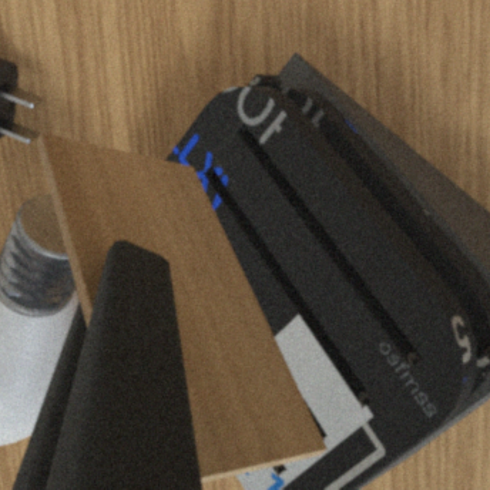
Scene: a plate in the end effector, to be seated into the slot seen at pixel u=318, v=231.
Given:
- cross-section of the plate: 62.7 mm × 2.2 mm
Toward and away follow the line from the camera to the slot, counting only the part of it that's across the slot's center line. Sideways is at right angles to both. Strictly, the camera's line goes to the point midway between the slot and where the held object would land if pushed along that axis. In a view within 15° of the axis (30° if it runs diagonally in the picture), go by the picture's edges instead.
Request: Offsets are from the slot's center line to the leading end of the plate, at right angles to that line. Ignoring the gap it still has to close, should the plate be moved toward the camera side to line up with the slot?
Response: Yes
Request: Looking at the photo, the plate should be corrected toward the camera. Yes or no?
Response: Yes
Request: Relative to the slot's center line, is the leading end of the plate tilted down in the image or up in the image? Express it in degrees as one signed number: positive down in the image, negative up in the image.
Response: 14
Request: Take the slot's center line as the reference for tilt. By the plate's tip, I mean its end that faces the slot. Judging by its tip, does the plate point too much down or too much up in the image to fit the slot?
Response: down
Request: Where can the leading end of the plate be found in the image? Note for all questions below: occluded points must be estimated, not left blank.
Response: [247, 288]
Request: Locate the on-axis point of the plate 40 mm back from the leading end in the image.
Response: [80, 279]
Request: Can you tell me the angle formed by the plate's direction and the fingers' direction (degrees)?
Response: 64°
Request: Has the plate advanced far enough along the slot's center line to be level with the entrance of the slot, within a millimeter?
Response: no
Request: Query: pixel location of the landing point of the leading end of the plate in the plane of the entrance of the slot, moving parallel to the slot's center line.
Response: [306, 267]
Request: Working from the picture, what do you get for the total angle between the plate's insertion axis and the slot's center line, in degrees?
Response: 14°
